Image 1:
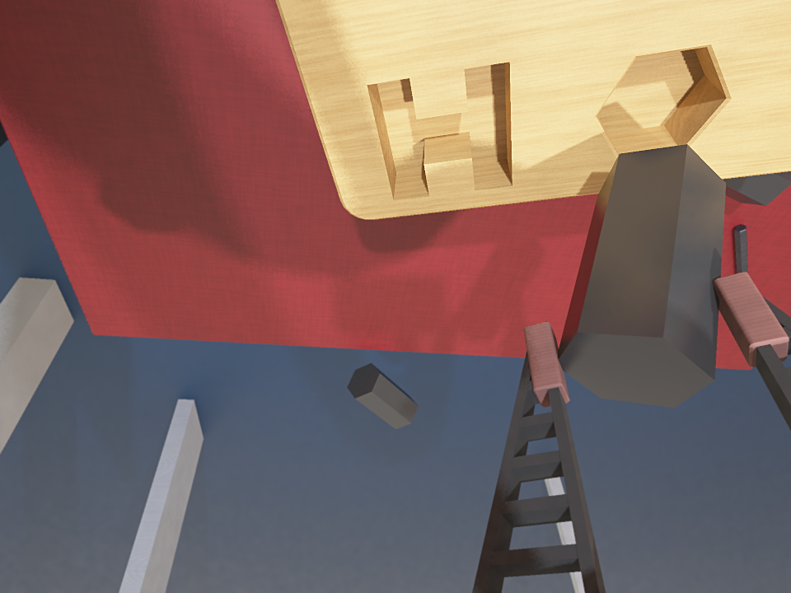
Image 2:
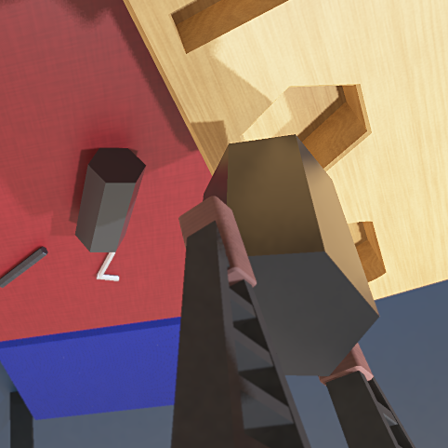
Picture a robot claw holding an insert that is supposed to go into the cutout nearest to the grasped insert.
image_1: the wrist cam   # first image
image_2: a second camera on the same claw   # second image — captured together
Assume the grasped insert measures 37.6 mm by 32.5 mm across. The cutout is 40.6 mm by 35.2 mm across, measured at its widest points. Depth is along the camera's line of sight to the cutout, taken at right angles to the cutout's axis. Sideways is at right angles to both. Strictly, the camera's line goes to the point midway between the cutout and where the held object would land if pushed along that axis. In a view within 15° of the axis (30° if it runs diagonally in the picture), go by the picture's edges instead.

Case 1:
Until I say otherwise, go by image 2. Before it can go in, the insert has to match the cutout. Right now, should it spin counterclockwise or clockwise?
clockwise

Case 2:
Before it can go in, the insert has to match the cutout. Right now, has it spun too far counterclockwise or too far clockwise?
counterclockwise

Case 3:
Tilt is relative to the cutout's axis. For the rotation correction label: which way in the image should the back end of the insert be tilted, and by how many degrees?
Right, 5°

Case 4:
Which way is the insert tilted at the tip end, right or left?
Right

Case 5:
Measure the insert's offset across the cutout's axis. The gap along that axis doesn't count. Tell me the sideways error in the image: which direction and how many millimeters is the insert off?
Left, 17.2 mm

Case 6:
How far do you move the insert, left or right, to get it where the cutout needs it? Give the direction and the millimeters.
17.2 mm right

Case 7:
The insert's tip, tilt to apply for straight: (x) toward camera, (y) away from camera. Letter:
x

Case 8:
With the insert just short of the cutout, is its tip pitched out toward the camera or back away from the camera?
Back away from the camera
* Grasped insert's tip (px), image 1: [657, 189]
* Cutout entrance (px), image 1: [660, 108]
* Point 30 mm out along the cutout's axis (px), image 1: [693, 156]
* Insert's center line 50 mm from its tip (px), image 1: [637, 310]
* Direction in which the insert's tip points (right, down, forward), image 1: [0.37, -0.78, 0.51]
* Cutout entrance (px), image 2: [305, 134]
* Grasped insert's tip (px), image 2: [265, 187]
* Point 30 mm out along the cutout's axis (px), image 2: [337, 193]
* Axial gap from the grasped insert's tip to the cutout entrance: 2.03 cm
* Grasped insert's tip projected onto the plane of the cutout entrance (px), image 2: [249, 149]
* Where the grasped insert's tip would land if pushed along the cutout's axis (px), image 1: [639, 157]

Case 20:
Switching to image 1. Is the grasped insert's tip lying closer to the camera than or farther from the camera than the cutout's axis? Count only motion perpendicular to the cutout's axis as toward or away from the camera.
Farther

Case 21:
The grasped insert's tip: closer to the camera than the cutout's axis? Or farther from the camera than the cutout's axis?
Farther
